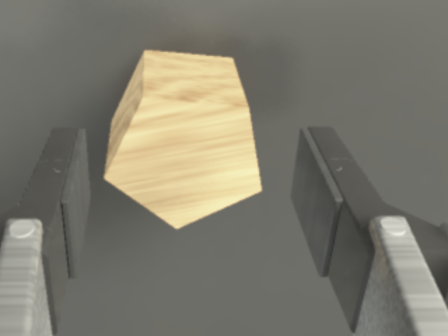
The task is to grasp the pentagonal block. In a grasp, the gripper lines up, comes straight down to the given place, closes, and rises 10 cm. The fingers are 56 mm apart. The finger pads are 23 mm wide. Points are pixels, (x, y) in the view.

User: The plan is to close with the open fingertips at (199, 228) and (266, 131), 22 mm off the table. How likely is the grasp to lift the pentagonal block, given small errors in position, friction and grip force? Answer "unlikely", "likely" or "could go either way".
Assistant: unlikely
